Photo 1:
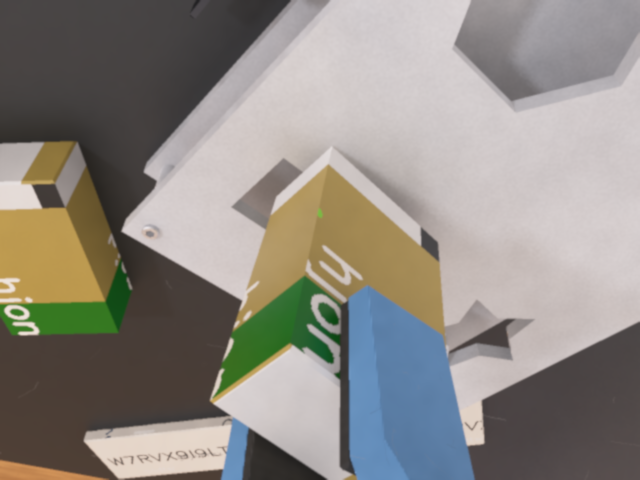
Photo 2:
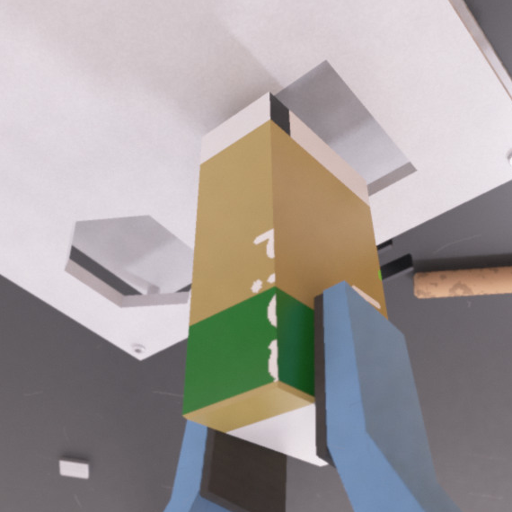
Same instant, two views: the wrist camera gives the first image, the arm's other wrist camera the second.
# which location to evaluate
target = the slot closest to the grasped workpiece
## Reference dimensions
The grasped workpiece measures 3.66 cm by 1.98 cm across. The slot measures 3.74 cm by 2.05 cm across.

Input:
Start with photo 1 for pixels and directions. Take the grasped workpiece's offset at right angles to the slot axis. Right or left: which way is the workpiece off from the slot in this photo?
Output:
It's off to the right.
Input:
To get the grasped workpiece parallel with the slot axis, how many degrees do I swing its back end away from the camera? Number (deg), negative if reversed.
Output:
8
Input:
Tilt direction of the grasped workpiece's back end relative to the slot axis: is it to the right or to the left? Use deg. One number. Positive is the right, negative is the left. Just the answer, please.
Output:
-6
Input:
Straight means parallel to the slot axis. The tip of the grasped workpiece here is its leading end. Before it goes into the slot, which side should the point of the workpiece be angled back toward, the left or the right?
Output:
It should be angled back toward the left.
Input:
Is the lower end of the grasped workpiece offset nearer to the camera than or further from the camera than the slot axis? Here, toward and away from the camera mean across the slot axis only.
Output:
Nearer
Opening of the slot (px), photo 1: [313, 222]
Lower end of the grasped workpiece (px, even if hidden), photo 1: [358, 218]
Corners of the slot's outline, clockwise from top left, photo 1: [230, 207], [283, 157], [392, 237], [338, 277]
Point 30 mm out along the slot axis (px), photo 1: [310, 312]
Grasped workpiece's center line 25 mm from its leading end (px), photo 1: [350, 282]
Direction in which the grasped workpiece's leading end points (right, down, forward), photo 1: [0.11, -0.57, 0.81]
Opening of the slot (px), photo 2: [338, 141]
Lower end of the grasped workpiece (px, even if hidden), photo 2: [287, 157]
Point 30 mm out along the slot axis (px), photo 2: [340, 230]
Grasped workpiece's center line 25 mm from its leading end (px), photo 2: [292, 243]
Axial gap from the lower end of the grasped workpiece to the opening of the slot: 3 mm
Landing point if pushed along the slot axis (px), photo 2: [288, 149]
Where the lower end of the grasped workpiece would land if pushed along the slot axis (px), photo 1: [357, 209]
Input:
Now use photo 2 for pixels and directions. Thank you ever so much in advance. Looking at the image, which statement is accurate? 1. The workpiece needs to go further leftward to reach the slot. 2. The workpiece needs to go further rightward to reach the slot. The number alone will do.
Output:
2
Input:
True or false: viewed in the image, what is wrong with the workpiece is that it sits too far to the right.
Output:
False
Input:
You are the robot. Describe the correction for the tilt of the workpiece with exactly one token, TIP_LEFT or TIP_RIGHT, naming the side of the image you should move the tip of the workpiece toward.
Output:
TIP_RIGHT
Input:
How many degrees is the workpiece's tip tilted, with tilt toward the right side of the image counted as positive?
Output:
-5°
